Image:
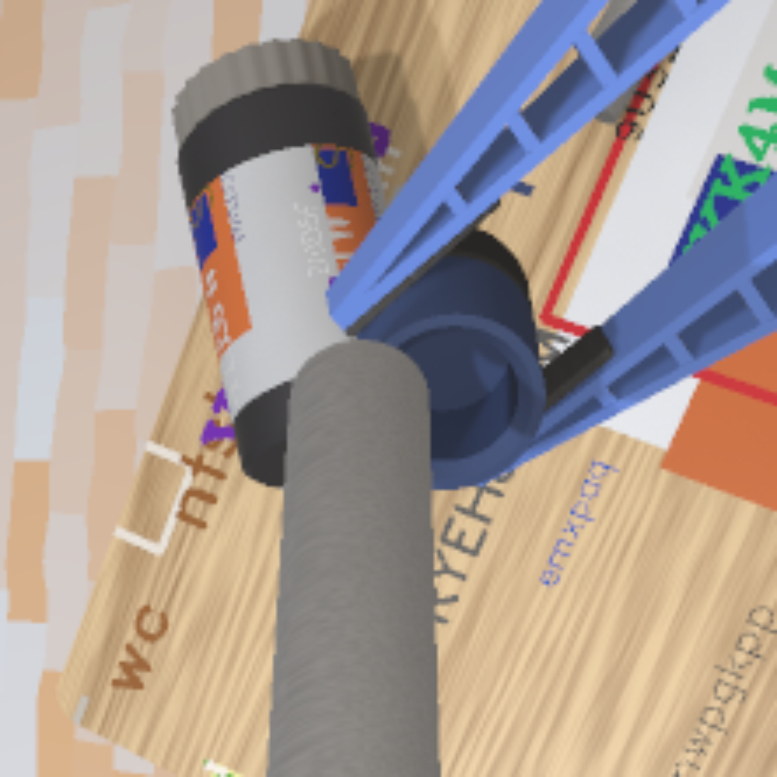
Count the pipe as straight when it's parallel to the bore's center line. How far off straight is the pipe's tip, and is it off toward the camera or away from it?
6°, toward the camera
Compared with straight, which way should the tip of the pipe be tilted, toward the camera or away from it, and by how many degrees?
Away from the camera, 6°
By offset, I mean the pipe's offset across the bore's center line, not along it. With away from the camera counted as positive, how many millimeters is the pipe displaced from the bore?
-6.3 mm
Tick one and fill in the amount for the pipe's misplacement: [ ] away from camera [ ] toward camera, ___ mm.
Toward camera, 6.3 mm
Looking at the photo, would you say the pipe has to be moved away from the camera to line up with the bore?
Yes
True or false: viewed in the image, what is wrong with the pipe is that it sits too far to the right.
False
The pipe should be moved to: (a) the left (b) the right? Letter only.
b
